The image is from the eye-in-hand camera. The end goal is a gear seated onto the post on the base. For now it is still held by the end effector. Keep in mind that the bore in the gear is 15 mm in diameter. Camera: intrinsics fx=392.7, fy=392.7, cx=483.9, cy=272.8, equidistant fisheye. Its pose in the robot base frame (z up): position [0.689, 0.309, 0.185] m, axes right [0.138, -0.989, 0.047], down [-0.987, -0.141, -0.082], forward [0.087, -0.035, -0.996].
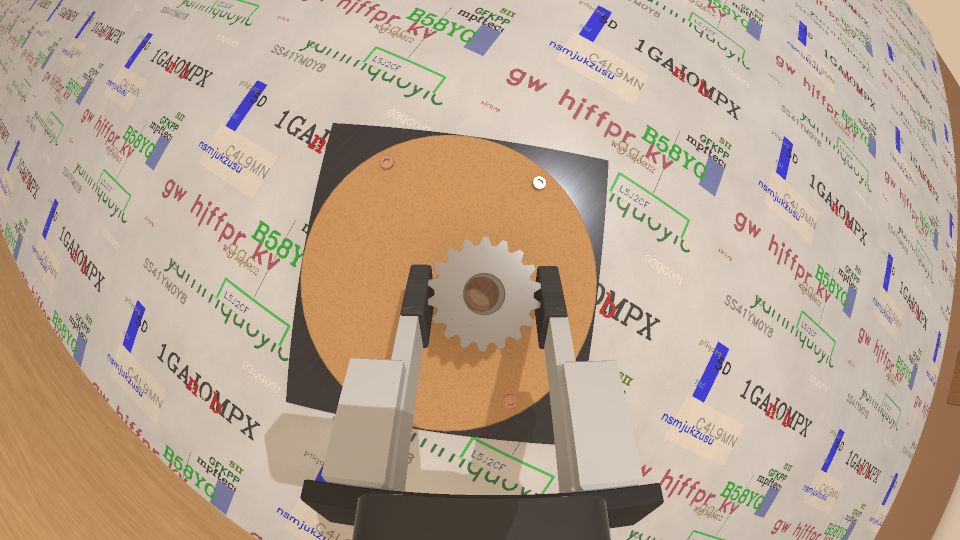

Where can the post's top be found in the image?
[482, 293]
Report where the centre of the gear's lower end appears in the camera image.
[484, 294]
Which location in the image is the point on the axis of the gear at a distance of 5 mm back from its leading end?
[484, 294]
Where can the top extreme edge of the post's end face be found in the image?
[482, 281]
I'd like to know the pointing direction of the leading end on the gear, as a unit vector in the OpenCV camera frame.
[0.00, 0.06, 1.00]
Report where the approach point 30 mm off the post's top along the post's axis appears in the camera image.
[486, 290]
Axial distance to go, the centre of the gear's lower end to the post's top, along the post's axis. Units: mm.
Unclear when looking along the axis: roughly 0 to 10 mm. A side view would settle it.
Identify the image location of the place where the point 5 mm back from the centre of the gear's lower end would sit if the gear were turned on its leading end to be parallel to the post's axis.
[484, 293]
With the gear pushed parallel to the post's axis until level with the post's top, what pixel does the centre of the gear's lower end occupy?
[483, 294]
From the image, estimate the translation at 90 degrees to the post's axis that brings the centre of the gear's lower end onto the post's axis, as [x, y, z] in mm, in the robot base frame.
[0.5, 0.4, 0.0]
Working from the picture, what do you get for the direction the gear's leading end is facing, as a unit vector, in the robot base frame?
[0.03, -0.05, -1.00]
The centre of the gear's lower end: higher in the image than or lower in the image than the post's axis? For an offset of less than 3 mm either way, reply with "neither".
neither
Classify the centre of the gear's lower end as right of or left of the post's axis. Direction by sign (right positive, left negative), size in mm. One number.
0
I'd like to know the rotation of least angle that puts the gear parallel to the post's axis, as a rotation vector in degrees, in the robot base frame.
[3, 2, 0]
